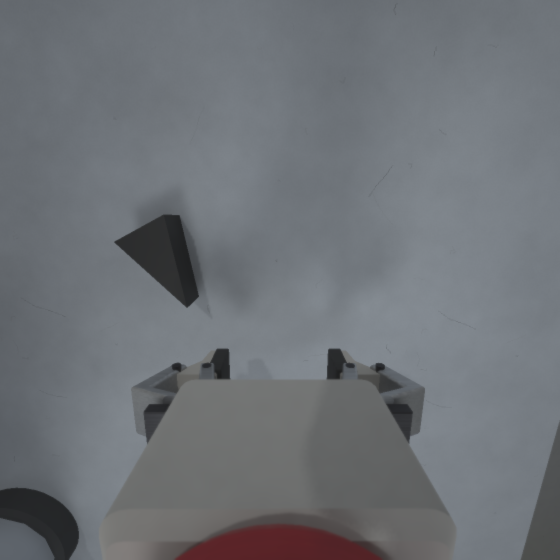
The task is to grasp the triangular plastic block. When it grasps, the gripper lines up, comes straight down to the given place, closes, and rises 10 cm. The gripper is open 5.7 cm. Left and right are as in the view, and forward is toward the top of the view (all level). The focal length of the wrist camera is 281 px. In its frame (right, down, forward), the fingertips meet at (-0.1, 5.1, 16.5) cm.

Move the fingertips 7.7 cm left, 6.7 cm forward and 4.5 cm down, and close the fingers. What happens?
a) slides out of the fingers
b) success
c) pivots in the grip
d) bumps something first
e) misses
b
